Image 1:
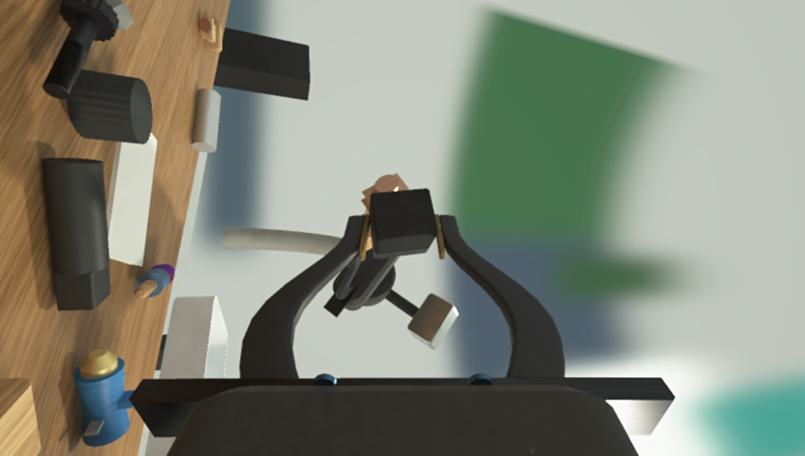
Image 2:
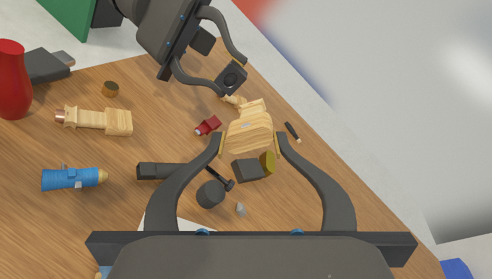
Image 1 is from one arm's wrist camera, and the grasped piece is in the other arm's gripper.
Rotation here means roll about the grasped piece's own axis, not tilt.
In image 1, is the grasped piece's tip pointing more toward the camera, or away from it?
toward

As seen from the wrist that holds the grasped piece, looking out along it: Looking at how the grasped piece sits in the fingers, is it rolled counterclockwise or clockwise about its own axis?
counterclockwise

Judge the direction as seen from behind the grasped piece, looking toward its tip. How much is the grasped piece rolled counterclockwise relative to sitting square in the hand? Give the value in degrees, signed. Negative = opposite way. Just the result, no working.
19

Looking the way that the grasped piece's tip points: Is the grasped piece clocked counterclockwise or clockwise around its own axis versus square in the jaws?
counterclockwise
